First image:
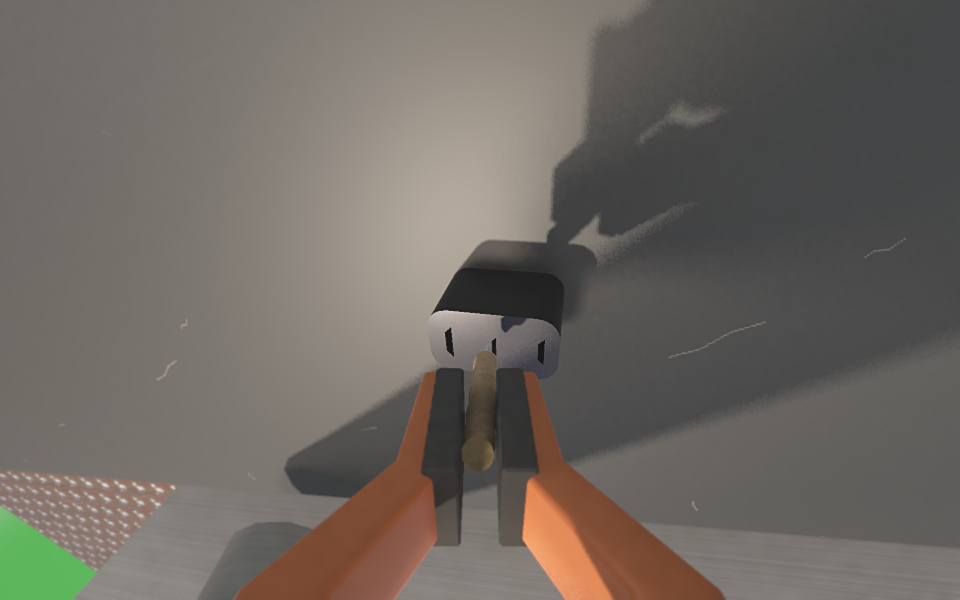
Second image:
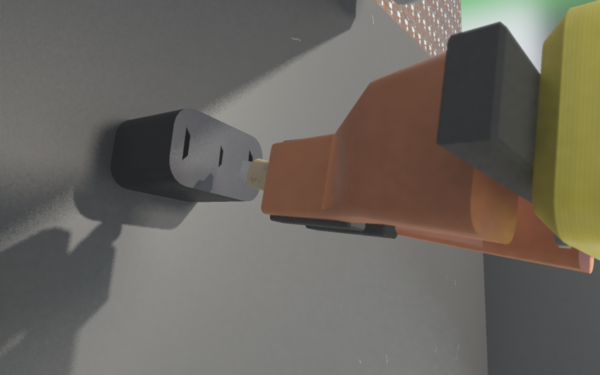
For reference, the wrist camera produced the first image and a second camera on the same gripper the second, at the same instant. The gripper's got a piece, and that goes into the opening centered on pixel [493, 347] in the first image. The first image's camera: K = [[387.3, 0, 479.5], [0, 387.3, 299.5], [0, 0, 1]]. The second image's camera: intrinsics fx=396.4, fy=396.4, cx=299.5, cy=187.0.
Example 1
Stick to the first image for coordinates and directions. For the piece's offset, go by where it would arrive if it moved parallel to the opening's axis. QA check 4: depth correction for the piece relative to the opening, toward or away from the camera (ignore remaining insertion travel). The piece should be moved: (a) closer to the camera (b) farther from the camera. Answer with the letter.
b

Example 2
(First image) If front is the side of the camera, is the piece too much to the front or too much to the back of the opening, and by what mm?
Too much to the front, 5.8 mm.

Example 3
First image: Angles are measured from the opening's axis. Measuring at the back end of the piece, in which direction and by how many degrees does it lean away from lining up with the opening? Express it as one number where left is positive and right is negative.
-6°

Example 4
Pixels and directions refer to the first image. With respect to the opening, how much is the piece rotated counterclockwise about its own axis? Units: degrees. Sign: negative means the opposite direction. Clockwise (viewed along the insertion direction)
-1

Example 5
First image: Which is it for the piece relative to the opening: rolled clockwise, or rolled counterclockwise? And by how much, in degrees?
Clockwise, 1 deg

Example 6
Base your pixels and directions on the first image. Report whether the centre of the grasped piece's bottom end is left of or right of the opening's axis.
Left

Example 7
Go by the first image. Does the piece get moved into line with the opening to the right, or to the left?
right

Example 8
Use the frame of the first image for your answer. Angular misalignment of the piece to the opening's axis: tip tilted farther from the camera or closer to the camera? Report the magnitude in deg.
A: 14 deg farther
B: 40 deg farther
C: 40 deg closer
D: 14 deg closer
A

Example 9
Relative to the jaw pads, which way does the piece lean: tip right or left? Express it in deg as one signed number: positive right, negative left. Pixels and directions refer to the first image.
3

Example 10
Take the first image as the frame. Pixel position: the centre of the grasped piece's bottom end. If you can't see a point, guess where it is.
[486, 352]

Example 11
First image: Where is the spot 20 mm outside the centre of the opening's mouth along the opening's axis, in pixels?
[481, 386]

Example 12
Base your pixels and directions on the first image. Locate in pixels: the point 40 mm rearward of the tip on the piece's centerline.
[479, 435]

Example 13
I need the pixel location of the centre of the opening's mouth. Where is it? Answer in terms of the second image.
[221, 156]

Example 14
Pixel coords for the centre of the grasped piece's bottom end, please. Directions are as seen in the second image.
[241, 171]

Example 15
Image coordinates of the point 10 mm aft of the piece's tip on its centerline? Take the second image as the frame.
[259, 174]

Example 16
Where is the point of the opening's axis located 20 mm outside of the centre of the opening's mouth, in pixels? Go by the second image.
[263, 152]

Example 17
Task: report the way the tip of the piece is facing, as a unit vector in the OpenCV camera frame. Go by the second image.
[-0.71, -0.14, 0.69]

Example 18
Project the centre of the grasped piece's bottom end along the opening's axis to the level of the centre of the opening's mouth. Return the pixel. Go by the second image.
[219, 172]

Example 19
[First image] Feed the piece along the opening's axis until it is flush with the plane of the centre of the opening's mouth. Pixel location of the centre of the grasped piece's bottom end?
[493, 333]
